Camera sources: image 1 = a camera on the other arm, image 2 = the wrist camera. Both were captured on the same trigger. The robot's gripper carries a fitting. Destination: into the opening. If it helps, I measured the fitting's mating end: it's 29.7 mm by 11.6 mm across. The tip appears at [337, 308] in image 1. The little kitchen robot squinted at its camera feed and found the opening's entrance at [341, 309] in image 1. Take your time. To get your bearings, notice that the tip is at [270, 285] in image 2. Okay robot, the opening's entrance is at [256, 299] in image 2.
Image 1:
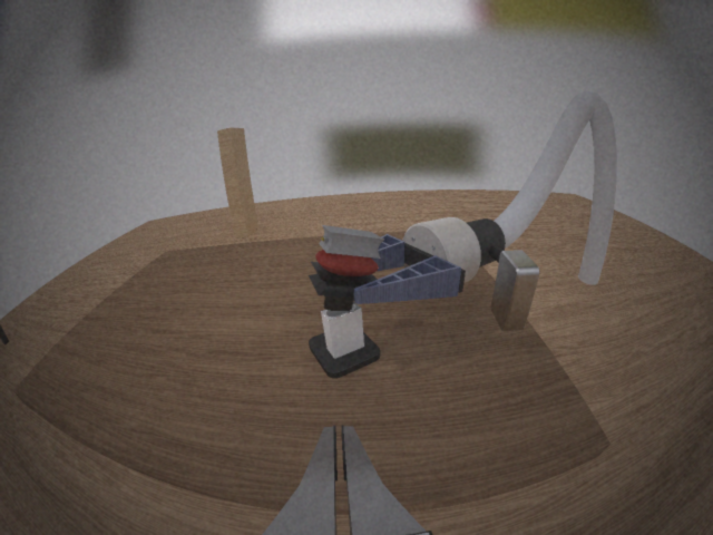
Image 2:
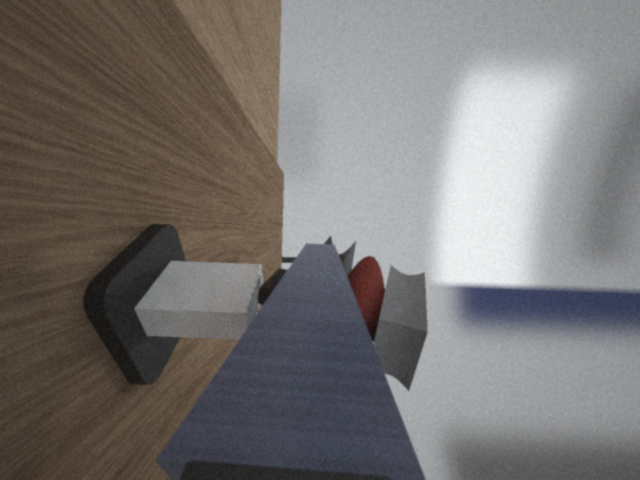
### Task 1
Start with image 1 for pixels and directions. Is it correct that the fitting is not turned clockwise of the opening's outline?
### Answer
No
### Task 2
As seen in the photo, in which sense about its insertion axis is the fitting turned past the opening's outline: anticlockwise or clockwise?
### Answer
clockwise
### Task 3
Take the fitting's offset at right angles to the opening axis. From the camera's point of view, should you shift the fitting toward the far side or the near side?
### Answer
The far side
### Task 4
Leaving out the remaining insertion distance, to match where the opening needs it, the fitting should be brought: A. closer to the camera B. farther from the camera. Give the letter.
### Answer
B
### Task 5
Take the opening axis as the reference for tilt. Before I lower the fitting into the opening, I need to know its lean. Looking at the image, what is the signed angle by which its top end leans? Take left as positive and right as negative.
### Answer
-16°
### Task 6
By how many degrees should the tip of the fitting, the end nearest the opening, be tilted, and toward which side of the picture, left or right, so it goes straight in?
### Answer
16° to the right
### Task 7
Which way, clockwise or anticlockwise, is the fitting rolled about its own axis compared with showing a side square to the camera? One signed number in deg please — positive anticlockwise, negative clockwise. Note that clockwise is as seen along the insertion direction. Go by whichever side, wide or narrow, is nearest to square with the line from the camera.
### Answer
21
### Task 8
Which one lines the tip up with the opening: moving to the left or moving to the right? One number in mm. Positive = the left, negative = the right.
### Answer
-3.3
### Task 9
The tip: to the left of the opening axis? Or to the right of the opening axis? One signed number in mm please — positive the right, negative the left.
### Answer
-3.3
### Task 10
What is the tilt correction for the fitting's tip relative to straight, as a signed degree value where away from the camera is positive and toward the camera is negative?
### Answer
+7°
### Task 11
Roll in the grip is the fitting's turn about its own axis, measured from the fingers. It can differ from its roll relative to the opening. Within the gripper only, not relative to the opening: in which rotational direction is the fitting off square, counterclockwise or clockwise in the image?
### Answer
Clockwise
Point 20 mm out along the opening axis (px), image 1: [339, 293]
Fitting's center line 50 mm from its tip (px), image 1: [346, 260]
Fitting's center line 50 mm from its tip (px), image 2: [360, 309]
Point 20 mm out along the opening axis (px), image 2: [293, 300]
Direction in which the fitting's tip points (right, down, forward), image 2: [-0.94, -0.21, 0.26]
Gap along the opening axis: 7.0 mm
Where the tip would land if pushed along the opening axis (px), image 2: [257, 284]
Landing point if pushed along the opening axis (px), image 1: [338, 314]
